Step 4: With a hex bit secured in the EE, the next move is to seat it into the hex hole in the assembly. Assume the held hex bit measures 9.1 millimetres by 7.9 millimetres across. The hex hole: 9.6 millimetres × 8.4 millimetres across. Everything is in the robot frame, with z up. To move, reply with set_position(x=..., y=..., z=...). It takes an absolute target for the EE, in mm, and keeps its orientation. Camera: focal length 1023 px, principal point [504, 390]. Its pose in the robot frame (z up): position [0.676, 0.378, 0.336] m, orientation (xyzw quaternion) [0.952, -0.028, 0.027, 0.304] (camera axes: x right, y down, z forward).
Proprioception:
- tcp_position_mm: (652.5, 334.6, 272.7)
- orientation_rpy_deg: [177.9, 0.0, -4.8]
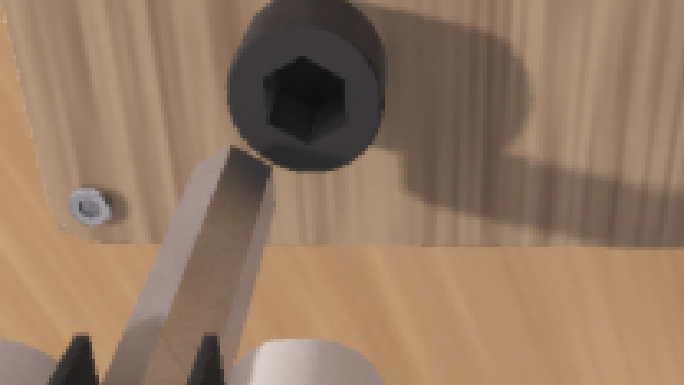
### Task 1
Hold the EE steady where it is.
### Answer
set_position(x=652.5, y=334.6, z=272.7)
